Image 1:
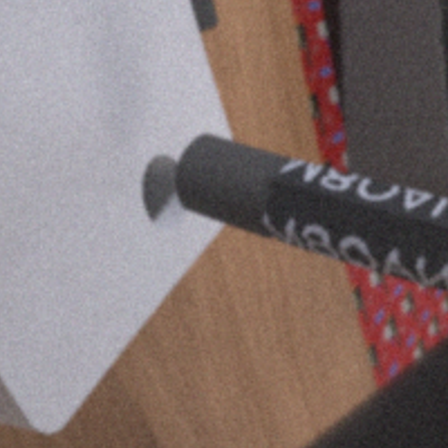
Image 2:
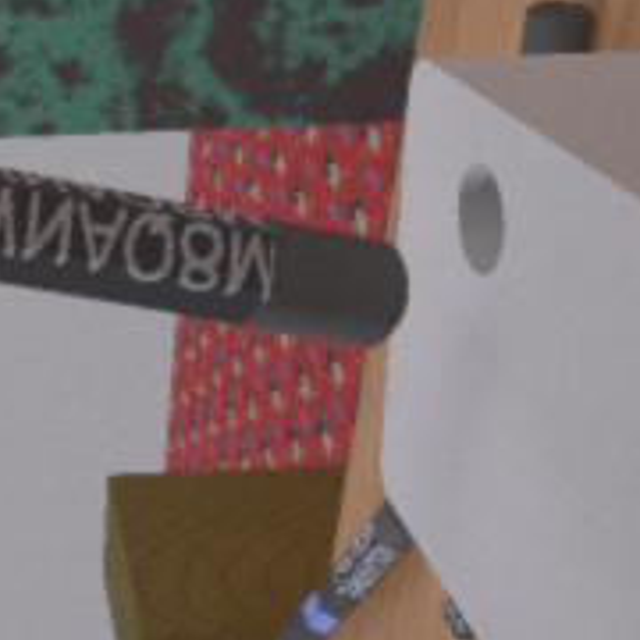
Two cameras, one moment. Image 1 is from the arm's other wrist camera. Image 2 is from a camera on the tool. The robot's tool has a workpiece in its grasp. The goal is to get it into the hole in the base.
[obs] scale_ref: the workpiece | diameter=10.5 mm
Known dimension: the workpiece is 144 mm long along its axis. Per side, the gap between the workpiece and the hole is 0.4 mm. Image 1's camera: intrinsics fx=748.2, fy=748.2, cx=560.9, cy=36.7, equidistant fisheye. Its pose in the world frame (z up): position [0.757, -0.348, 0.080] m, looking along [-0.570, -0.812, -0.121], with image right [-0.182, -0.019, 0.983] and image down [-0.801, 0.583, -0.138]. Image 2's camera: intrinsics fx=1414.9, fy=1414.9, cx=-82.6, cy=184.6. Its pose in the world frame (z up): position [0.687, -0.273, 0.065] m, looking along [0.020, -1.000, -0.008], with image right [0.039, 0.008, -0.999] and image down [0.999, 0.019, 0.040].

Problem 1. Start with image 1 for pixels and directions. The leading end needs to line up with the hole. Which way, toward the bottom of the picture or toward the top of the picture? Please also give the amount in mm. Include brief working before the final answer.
Leading end at (194, 170), hole at (165, 192)
Gap along the axis ≈ 10.9 mm
Pushed straight in, it lands at (134, 175)
Its miss has a component of 19.4 px toward the top of the picture
Scale that way ≈ 7.1 px/mm
Offset = 19.4 / 7.1 = 2.7 mm
Answer: 2.7 mm down
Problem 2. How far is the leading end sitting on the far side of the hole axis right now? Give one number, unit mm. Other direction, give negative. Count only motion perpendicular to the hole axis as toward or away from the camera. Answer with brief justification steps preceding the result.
Image 1: leading end at (194, 170), hole at (165, 192)
Image 2: leading end at (383, 295), hole at (480, 219)
Let g be the gap along the axis, d the offset away from image 1's camera, and s the offset downward in image 1
s ≈ -2.7 mm
In image 1 it looks 4.2 mm out along the axis: 0.78 g + 0.62 d + 0.01 s = 4.2
In image 2 it looks 6.9 mm across the axis (down is positive): -0.73 d - 0.68 s = 6.9
Solving: g = 10.9 mm, d = -6.9 mm
Answer: -6.9
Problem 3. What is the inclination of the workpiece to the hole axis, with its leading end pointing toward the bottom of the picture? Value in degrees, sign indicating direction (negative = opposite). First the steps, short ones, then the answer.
Leading end at (194, 170)
30 mm back along its center line: (400, 233)
If it were straight, that would be at (404, 151)
The difference has a component of 81.2 px toward the bottom of the picture
At about 8.59 px/mm, that's 81.2 / 8.59 = 9.5 mm
Its rear end leans asin(9.5 / 30) = 18° that way, so its leading end points toward the top of the picture
Answer: -18
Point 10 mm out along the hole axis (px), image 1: (220, 189)
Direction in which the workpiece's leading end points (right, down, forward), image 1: [-0.97, -0.18, 0.17]
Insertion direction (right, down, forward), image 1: [-0.98, 0.14, 0.12]
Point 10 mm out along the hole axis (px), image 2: (378, 223)
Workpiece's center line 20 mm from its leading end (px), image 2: (193, 260)
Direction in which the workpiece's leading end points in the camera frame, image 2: [0.96, 0.18, 0.23]
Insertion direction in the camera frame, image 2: [1.00, -0.04, 0.01]
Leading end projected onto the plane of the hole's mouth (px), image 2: (495, 290)
